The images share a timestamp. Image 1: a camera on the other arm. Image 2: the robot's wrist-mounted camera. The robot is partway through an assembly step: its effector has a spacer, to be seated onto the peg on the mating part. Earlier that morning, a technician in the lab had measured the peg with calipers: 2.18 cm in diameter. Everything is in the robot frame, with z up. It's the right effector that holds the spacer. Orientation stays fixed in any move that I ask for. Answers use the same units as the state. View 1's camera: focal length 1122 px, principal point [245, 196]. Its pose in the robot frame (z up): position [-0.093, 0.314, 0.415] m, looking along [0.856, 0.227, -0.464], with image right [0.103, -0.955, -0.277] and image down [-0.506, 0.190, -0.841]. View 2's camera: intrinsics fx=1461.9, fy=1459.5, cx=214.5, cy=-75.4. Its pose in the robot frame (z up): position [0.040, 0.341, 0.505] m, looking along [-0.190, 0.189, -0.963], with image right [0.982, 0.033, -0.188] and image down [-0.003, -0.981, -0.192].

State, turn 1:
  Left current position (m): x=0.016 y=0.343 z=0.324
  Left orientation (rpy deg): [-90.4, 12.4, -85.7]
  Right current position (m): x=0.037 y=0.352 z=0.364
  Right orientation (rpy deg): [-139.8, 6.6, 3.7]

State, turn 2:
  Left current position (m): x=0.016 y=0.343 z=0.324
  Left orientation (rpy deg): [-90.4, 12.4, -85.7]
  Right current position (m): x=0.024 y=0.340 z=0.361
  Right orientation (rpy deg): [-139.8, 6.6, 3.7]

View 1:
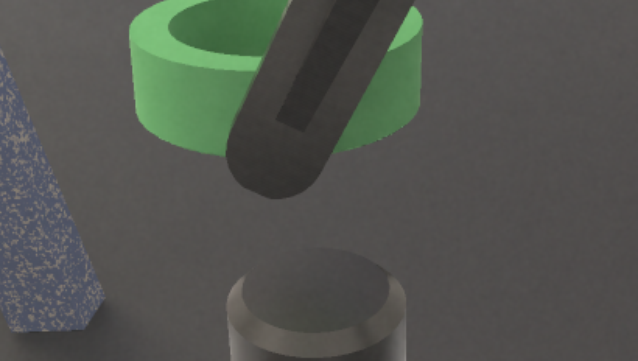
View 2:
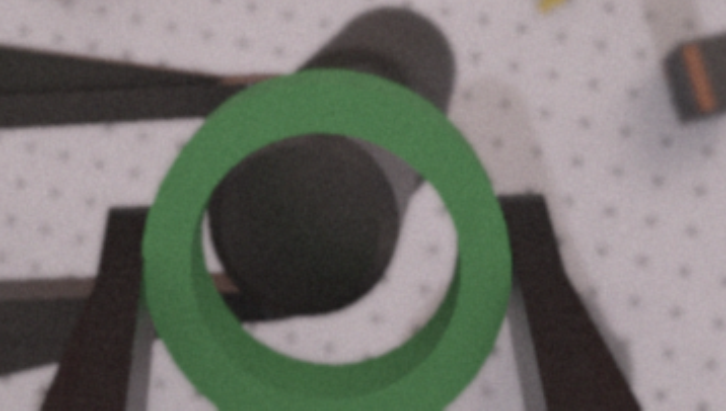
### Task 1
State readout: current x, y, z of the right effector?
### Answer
x=0.024 y=0.340 z=0.361
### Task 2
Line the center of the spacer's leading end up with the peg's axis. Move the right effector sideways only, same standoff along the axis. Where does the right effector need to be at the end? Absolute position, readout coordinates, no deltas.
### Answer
x=0.018 y=0.336 z=0.360
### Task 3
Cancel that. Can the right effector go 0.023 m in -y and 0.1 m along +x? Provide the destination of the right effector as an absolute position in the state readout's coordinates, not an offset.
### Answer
x=0.124 y=0.317 z=0.361
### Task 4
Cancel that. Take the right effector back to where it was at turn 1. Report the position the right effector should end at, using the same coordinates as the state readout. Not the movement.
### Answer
x=0.037 y=0.352 z=0.364
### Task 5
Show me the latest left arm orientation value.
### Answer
[-90.4, 12.4, -85.7]
